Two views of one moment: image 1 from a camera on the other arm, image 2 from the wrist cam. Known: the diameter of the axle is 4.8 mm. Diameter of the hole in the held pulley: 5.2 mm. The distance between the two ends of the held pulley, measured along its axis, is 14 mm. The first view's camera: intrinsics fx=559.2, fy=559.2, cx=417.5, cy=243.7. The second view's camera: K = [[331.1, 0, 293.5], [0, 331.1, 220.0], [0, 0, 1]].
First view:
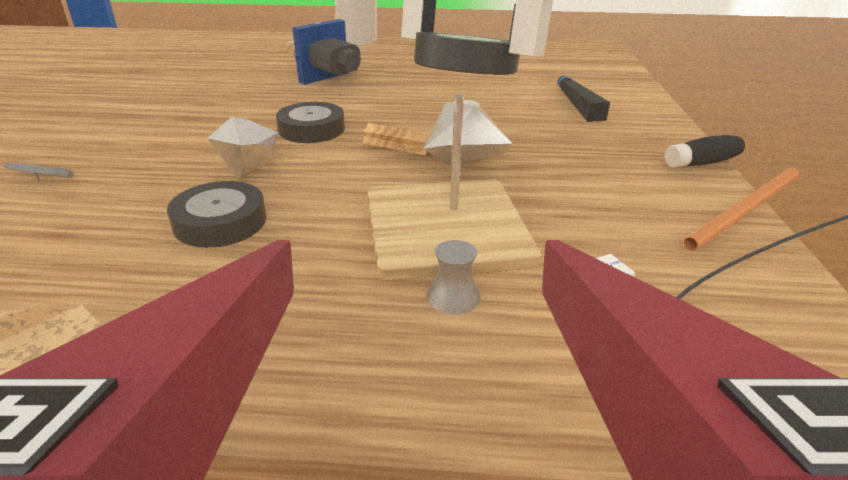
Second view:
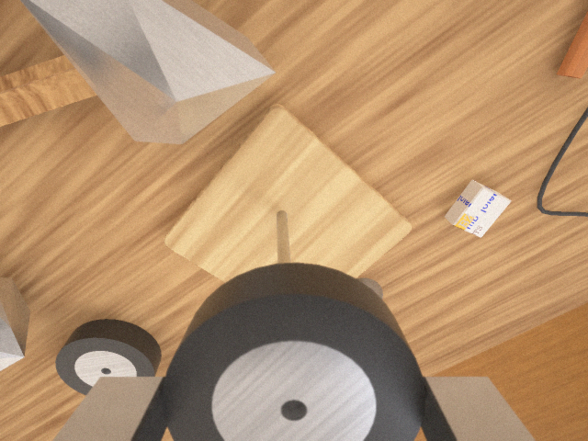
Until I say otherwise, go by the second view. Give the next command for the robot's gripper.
Swing the held pulley's tail end 3° right and 11° away from the camera, pivoting on its leading end. Move the held pulley 1.2 mm left and 2.3 mm away from the camera. Then guide it straight on.
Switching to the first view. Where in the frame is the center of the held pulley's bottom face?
(465, 67)
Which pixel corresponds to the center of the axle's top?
(459, 95)
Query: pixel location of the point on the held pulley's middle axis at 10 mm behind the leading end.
(467, 46)
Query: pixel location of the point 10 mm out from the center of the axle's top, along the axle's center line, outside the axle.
(460, 75)
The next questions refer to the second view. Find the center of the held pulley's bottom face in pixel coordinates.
(293, 360)
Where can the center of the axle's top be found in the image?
(287, 324)
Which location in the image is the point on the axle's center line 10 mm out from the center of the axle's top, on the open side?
(288, 354)
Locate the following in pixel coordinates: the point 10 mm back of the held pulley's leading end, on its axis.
(293, 394)
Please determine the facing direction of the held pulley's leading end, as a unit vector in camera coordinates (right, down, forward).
[0.00, -0.29, 0.96]
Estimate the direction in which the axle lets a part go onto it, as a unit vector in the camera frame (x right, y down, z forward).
[-0.05, -0.47, 0.88]
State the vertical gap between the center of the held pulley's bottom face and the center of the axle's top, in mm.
13.8 mm
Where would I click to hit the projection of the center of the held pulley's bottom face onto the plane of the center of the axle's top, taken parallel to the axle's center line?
(291, 317)
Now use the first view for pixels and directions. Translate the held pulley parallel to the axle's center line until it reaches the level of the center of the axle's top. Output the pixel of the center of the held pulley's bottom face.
(463, 95)
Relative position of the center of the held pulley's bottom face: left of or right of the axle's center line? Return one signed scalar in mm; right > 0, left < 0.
2.3
